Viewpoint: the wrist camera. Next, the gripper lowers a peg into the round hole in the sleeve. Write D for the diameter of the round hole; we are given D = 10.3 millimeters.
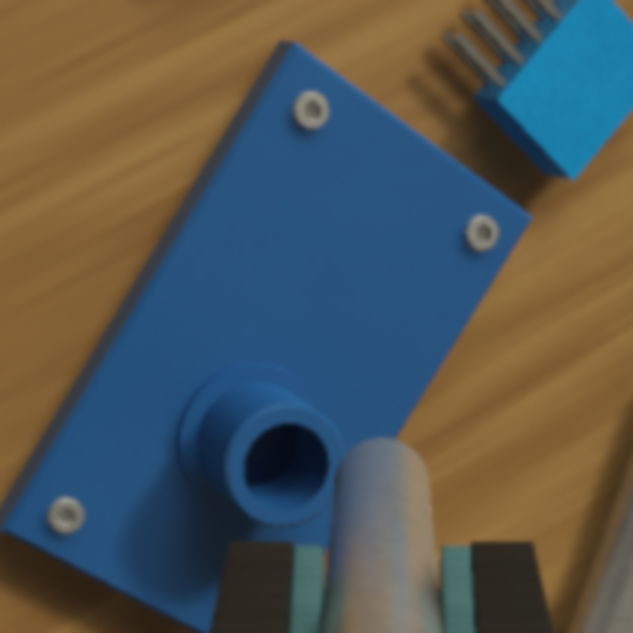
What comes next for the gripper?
Swing the peg's back end 21 degrees right, pivoting on its tip. Move the peg 5.7 mm down in the image. Then push it straight in.
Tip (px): x=381, y=483
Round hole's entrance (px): x=286, y=466
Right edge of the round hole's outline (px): x=329, y=462
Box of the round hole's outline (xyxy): [243, 423, 329, 510]
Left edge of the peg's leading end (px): x=334, y=483
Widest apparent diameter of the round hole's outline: 90 px
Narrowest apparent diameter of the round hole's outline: 83 px
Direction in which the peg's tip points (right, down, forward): [0.00, -0.35, 0.94]
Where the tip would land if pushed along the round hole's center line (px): x=287, y=417
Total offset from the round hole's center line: 5.7 mm
